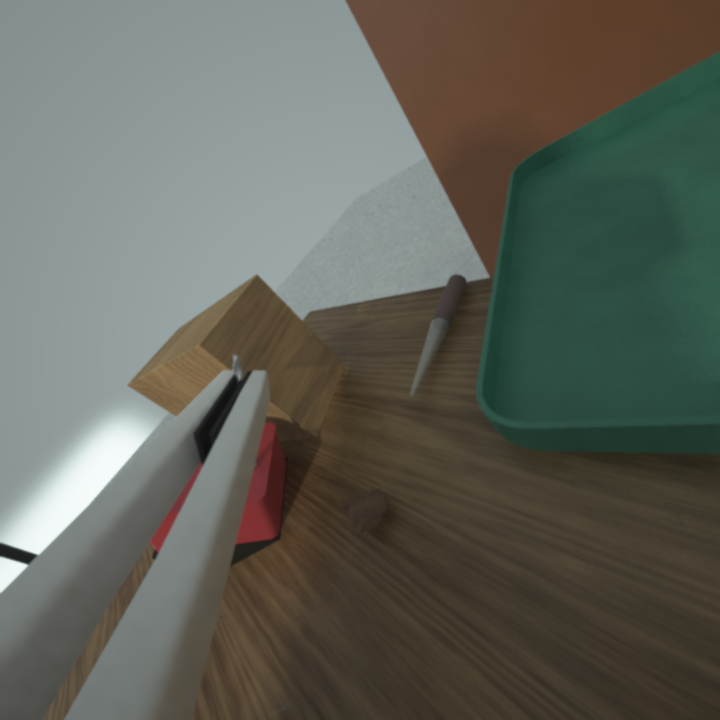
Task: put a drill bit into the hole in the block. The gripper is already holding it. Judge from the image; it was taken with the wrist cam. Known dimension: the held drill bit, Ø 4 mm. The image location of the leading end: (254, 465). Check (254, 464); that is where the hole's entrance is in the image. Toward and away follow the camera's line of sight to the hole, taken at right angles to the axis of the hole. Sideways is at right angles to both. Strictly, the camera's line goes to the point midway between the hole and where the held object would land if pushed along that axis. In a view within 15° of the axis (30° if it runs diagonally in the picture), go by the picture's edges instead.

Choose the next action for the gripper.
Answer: Tilt the drill bit's tail end 7° left and 4° towards the camera, pivoting on its leading end. Shift the drill bit 0.05 cm away from the camera. Then guide it straight in.
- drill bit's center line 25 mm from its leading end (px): (247, 425)
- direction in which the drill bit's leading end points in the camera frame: [0.00, 0.90, 0.44]
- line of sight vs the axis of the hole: 43°
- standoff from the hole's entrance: 0.04 cm
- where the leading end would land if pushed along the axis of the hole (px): (255, 465)
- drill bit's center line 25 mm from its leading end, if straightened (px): (241, 430)
